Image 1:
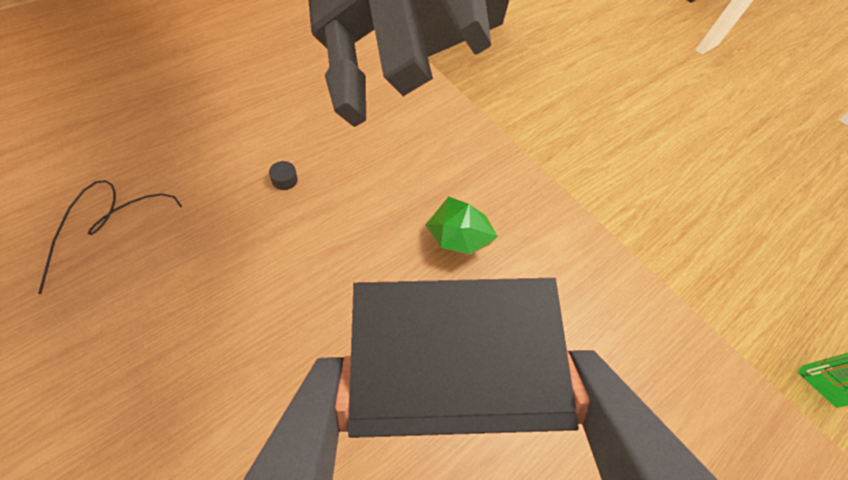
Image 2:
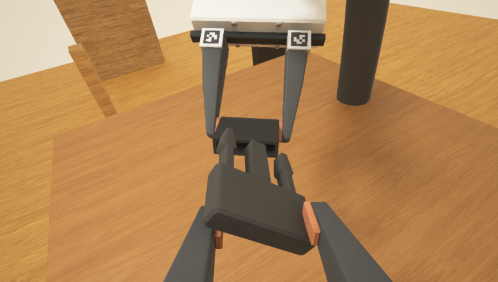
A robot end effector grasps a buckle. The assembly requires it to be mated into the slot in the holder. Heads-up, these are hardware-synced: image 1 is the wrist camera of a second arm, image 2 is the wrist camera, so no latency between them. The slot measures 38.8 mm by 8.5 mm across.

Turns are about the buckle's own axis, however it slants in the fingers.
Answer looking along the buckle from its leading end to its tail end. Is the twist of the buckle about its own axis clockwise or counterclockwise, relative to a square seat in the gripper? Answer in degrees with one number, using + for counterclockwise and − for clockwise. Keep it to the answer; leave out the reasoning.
+31
